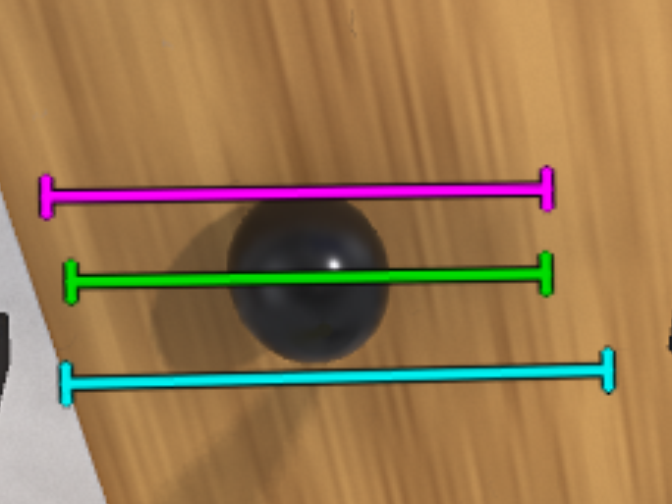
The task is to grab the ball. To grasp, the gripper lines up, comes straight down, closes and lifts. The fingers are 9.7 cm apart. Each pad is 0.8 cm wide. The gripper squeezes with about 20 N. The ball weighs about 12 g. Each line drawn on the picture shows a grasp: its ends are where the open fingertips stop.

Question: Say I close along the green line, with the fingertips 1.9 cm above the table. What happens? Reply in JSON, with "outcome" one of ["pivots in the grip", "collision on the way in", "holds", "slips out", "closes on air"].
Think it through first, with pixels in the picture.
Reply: Open fingertips: (71, 282) and (546, 273)
Way in: clear.
The fingers overlap it by 1.5 cm from their tips.
Width at the pads: 3.2 cm
Once gripped, the pads press on it about 10° from head-on.
Weight: about 12 g
Center of mass: (307, 272), 0.0 cm horizontally from the middle of where it's gripped
The pads can hold that.
Answer: {"outcome": "holds"}
